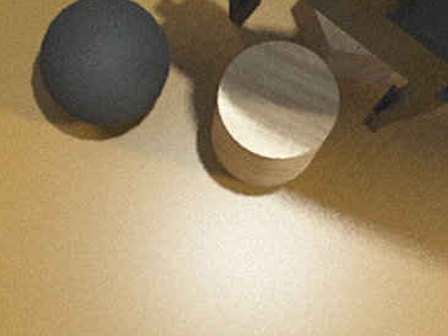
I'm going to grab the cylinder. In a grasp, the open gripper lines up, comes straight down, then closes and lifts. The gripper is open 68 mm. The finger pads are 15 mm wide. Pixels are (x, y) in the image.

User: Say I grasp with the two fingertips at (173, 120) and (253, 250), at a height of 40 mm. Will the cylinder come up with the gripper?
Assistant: No.
